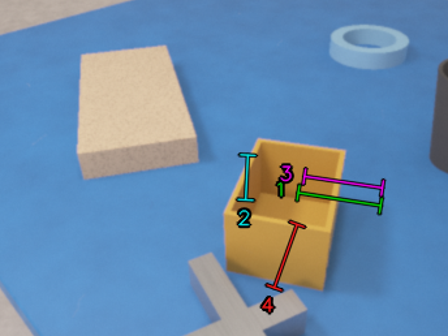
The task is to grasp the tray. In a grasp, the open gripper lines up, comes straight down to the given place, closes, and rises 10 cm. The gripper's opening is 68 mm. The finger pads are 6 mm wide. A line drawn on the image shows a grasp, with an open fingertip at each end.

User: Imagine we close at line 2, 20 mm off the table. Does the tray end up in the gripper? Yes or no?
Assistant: No
